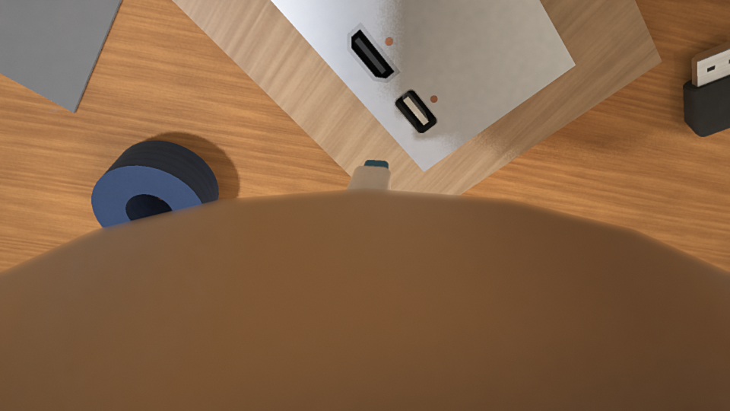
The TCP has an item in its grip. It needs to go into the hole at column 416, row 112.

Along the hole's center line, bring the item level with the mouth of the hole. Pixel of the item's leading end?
(371, 136)

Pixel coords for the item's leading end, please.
(376, 183)

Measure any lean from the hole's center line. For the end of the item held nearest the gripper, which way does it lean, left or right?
left

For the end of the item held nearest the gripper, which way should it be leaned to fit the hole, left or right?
right

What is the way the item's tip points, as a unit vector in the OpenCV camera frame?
[0.14, -0.46, 0.88]

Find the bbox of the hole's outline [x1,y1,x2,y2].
[393, 87, 439, 135]

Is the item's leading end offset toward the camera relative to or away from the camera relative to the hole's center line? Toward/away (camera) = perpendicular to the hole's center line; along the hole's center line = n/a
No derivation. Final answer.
Away

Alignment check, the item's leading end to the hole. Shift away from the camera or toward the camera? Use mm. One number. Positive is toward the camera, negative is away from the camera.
4.2

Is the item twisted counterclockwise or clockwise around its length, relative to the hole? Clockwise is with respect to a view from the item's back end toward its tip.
Clockwise

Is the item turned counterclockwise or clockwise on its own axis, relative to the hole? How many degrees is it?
Clockwise, 40°

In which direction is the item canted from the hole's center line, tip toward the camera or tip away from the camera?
Away

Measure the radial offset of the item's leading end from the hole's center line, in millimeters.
14.7 mm
